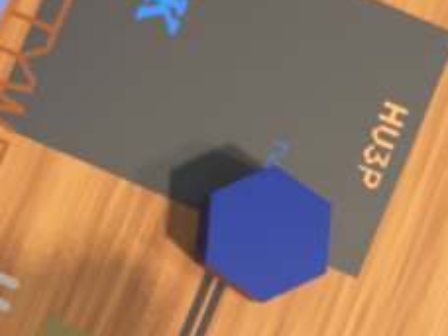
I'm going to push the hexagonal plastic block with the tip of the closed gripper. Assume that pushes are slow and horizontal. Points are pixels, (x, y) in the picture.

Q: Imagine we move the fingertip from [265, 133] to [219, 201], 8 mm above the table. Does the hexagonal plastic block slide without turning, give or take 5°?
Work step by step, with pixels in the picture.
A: In the picture, it goes mostly down.
The center of mass is at [261, 234].
The push's line passes left of the center of mass.
Pushing down, left of the center of mass, turns it counterclockwise.
Answer: No
